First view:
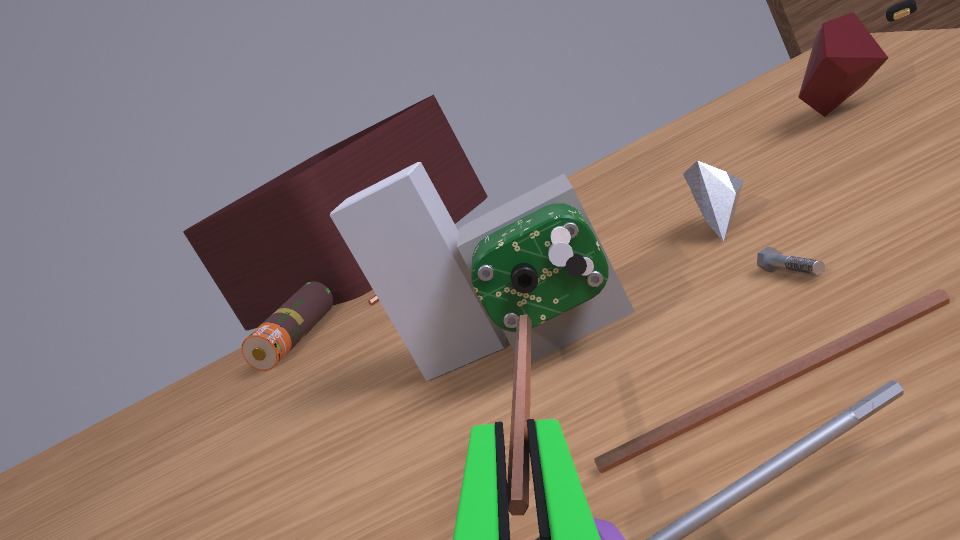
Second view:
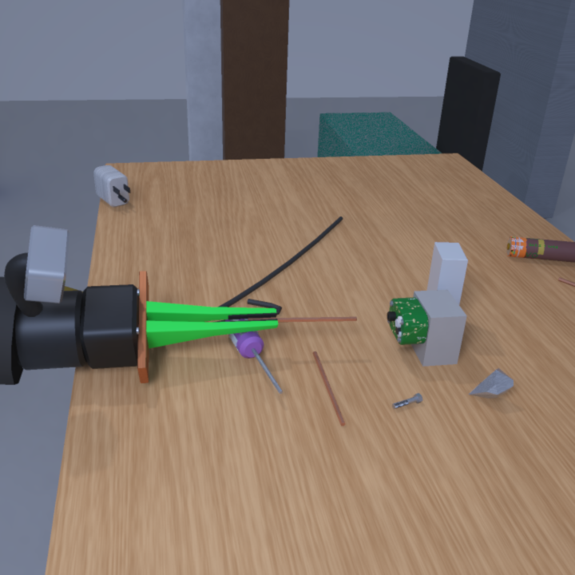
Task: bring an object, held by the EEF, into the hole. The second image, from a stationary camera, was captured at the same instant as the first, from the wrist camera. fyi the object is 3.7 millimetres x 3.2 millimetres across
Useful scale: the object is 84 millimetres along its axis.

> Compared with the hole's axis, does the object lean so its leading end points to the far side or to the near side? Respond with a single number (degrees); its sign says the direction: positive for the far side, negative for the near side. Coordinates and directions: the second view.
-3

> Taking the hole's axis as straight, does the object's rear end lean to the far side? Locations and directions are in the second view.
Yes

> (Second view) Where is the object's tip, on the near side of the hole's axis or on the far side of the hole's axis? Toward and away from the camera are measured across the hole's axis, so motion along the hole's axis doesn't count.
Far side

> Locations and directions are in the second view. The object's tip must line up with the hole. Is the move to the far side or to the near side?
Near side

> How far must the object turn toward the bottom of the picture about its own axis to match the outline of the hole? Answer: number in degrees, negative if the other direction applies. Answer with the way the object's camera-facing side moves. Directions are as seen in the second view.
-22

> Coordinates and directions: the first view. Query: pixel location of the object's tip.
[524, 320]

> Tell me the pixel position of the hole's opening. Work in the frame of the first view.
[524, 280]

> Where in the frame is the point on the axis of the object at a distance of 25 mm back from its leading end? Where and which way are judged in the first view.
[522, 359]

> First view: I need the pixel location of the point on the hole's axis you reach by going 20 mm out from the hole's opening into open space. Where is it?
[528, 302]

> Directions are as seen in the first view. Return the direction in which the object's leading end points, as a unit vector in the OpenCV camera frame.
[0.06, -0.30, 0.95]

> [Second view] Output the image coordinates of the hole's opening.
[388, 316]

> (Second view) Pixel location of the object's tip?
[356, 318]

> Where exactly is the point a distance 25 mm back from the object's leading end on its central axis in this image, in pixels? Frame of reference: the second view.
[324, 319]

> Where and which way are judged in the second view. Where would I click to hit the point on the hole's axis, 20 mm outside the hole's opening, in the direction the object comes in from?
[363, 317]

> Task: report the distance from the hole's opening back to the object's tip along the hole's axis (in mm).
24.3

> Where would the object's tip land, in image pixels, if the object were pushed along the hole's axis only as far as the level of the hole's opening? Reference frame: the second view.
[386, 317]

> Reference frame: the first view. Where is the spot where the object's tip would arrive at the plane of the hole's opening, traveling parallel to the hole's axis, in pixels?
[519, 292]

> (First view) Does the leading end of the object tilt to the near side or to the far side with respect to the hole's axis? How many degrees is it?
1 deg to the near side

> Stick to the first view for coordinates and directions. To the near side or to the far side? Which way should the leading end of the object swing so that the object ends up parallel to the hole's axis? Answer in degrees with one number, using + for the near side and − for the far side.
-1
